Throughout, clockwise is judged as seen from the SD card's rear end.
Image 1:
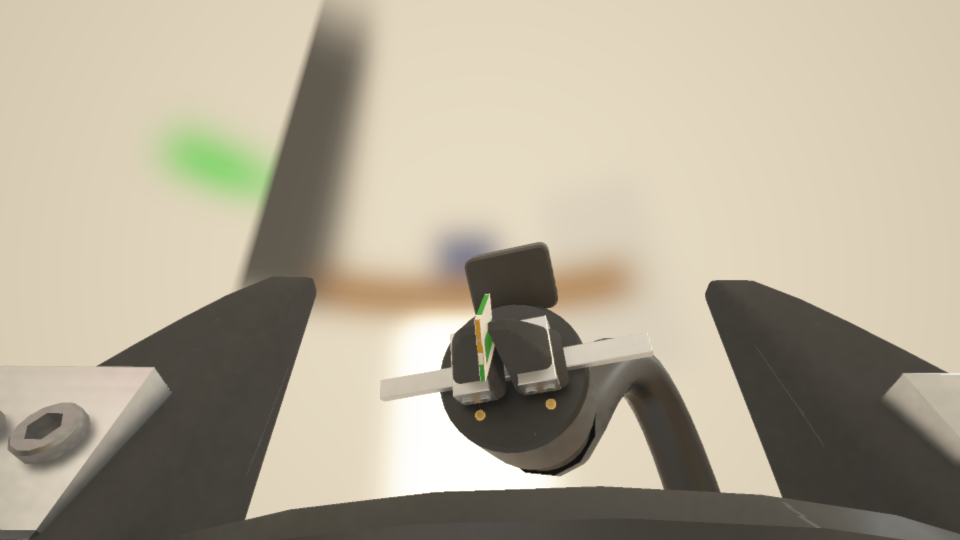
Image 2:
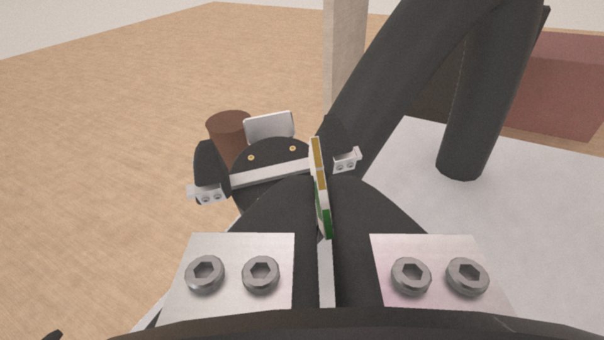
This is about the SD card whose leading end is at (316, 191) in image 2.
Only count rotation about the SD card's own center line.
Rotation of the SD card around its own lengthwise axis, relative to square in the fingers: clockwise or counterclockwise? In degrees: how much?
Counterclockwise, 9°
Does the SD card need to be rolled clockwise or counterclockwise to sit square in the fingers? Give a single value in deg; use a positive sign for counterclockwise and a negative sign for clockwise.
-9
